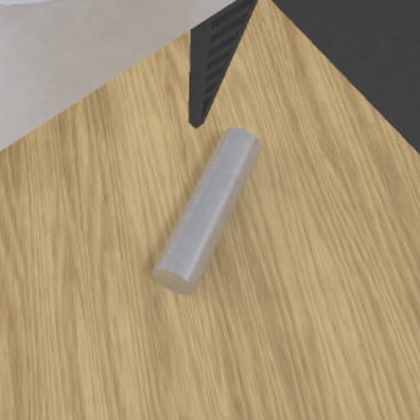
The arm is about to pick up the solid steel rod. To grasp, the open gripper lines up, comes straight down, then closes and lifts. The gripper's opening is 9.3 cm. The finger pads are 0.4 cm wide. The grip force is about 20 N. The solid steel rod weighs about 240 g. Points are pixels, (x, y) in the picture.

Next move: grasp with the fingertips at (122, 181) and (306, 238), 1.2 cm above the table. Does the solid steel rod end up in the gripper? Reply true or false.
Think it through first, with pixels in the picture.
Way in: clear.
The fingers overlap it by 1.0 cm from their tips.
Width at the pads: 2.1 cm
Once gripped, the pads press on it about 5° from head-on.
Weight: about 240 g
Center of mass: (210, 207), 0.1 cm horizontally from the middle of where it's gripped
The pads can hold that.
Answer: true
